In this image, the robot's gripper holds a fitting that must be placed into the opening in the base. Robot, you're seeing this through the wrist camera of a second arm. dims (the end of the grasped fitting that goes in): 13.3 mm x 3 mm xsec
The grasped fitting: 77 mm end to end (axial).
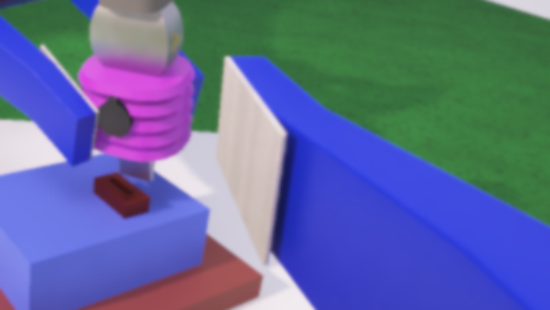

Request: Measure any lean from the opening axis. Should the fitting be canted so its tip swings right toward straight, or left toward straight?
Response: Left
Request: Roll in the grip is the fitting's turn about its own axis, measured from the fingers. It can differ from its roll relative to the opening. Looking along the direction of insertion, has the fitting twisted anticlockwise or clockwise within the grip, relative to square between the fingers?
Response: anticlockwise
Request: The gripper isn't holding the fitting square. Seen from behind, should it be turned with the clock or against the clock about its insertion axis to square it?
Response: It should be turned with the clock.
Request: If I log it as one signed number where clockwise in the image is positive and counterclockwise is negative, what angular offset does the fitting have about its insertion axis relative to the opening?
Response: -30°
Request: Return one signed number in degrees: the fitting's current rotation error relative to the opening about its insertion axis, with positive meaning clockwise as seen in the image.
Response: -30
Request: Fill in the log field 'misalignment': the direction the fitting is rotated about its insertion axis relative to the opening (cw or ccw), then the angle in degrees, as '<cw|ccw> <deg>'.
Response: ccw 30
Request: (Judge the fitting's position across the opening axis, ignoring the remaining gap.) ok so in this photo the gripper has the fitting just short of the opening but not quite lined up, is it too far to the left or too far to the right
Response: too far to the right
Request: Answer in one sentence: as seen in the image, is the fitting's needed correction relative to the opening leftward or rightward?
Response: Its needed correction is leftward.
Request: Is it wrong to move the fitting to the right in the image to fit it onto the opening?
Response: Yes
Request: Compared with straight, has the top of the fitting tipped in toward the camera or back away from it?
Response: It has tipped 9 degrees in toward the camera.
